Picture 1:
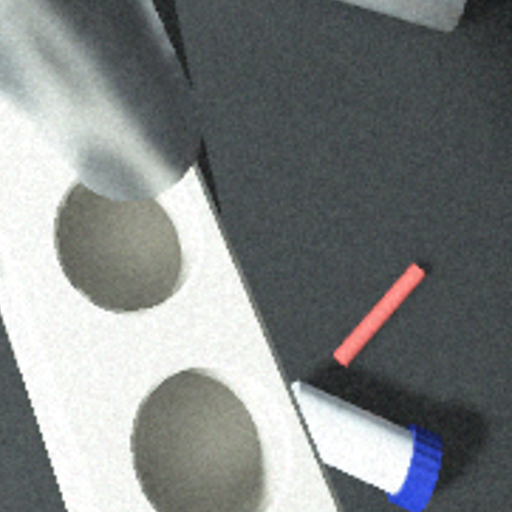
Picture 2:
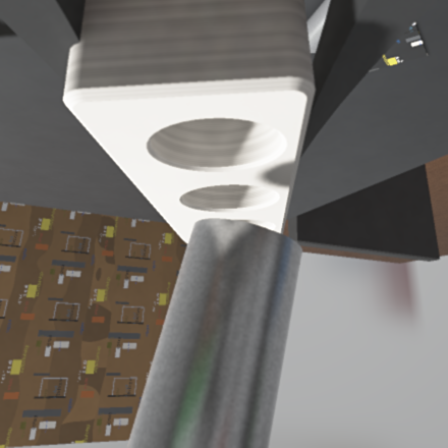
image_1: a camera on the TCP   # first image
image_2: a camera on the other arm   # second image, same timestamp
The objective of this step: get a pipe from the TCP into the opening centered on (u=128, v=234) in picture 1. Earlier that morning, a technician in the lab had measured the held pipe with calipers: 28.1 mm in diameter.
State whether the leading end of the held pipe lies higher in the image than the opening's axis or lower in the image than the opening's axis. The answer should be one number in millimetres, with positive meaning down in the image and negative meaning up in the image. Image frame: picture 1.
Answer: -17.8

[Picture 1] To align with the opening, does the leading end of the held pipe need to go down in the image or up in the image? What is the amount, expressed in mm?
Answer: 17.8 mm down

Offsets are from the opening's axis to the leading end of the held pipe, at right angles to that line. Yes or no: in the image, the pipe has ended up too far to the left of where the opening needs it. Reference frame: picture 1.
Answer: Yes

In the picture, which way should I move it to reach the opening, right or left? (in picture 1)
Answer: right

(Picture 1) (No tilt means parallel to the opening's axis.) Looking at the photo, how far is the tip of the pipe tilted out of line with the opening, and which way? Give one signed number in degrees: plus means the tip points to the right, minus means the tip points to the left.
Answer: 16°

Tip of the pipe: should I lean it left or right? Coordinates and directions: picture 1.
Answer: Left.

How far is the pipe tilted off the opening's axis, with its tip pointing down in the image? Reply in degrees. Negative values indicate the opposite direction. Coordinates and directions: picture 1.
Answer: 0
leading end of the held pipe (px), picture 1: (129, 127)
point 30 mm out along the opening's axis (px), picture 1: (149, 208)
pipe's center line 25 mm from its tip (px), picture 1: (106, 94)
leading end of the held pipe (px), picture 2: (247, 239)
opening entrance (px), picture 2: (229, 199)
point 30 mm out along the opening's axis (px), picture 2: (232, 305)
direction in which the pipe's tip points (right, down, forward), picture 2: [0.24, -0.85, 0.46]
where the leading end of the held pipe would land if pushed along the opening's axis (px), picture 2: (244, 181)
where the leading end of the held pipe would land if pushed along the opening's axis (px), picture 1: (120, 145)

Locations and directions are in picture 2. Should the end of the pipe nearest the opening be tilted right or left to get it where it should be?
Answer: left

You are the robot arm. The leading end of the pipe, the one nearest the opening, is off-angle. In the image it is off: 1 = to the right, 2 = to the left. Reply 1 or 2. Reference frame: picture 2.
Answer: 1

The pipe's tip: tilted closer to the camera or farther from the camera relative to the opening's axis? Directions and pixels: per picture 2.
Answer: farther

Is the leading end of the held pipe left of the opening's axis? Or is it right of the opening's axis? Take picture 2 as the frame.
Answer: right

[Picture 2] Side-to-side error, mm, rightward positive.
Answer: 4.5 mm
